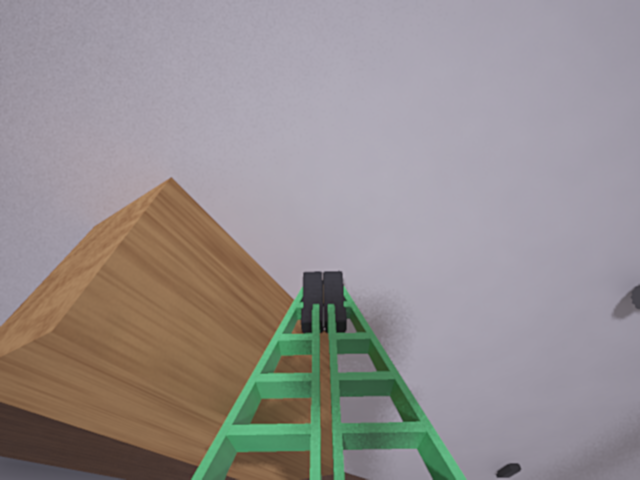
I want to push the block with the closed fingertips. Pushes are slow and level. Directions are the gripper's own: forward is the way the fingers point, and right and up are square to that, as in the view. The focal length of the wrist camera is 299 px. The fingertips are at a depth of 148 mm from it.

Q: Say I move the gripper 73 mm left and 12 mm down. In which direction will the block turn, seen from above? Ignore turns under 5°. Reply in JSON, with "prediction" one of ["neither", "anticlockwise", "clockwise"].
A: {"prediction": "anticlockwise"}

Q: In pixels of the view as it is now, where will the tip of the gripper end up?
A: [183, 295]

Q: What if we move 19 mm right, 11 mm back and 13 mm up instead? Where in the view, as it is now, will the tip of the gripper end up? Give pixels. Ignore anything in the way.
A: [366, 273]

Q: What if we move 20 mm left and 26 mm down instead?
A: [287, 309]
